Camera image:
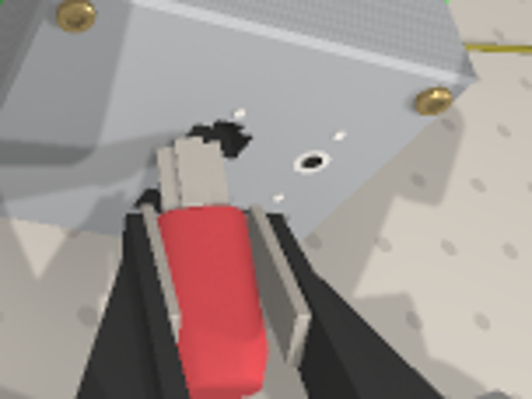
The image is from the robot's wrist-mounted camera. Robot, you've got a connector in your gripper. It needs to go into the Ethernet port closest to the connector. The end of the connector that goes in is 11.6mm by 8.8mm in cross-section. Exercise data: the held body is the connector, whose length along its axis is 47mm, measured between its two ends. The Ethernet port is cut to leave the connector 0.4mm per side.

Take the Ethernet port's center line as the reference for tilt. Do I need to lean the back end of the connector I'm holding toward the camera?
Yes.

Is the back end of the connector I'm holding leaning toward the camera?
No.

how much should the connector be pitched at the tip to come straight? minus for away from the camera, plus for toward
-2.0°

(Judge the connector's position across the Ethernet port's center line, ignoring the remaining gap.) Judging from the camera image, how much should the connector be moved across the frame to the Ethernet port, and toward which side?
5.3 mm toward the right

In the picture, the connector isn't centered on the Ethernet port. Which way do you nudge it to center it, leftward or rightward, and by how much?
Rightward, 5.3 mm

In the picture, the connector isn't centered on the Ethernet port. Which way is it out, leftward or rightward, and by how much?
Leftward, 5.3 mm

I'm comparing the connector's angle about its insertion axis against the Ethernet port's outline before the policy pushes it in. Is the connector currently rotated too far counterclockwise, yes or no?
Yes.
